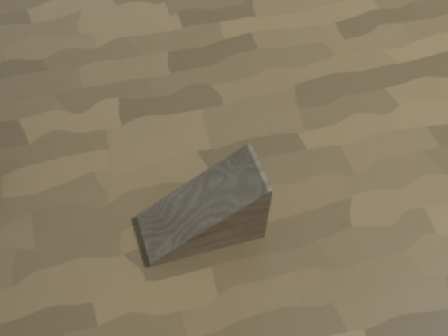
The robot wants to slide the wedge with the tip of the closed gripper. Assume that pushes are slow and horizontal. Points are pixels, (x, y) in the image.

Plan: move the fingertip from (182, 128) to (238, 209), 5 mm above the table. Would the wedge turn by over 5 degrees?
Yes.
